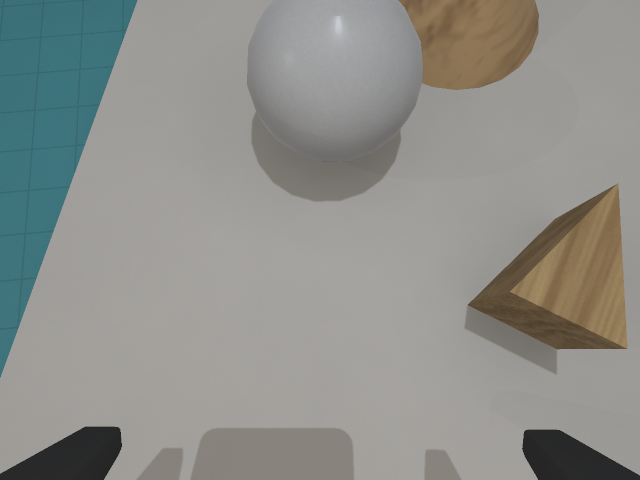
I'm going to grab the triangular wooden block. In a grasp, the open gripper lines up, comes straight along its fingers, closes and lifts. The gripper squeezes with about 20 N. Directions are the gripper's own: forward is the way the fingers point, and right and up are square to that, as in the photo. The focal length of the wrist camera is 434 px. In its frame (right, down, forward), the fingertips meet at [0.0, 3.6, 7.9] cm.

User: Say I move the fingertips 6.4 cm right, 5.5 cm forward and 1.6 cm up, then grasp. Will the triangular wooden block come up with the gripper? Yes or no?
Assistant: Yes
